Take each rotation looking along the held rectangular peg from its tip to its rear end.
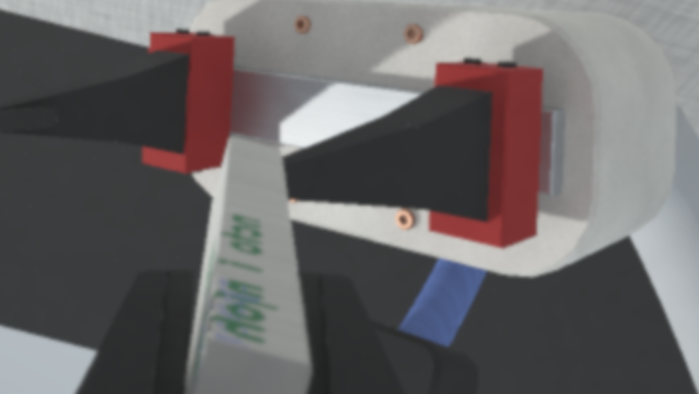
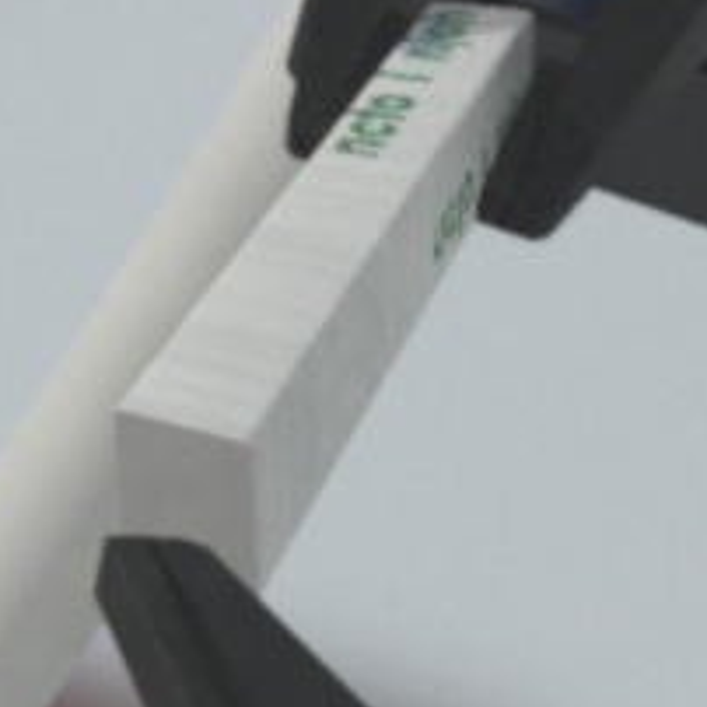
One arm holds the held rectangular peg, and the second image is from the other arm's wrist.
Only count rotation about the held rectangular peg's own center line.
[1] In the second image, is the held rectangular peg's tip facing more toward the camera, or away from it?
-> Toward
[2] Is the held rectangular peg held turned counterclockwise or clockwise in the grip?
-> Counterclockwise
